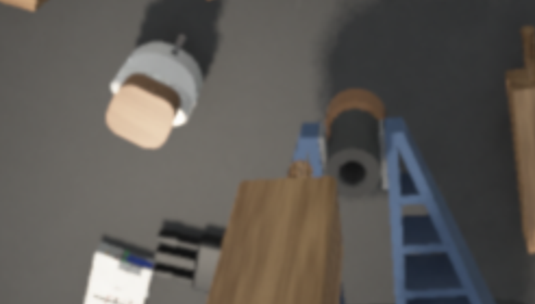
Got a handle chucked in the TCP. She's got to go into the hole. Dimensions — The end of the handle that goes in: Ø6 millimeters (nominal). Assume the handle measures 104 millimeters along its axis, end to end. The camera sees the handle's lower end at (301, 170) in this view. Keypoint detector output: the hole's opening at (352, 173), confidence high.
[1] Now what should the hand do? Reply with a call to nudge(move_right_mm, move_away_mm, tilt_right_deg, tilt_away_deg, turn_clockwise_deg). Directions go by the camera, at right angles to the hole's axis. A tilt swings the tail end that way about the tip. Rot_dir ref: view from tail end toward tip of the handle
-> nudge(12.7, 1.4, 0, 0, 0)
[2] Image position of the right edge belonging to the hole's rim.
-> (366, 175)
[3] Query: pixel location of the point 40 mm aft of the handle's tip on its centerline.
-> (283, 268)
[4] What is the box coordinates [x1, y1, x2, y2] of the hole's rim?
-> [339, 161, 366, 185]
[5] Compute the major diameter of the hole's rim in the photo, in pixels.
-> 27 px
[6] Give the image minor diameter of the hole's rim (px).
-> 24 px
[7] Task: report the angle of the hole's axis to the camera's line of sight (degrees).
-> 29.9 degrees
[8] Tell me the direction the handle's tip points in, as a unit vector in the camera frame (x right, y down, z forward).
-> [0.06, -0.47, 0.88]
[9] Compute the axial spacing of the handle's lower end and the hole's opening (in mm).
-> 3.6 mm
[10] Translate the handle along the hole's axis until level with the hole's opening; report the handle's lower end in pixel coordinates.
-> (302, 162)
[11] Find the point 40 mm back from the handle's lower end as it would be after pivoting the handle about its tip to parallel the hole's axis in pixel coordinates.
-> (283, 268)
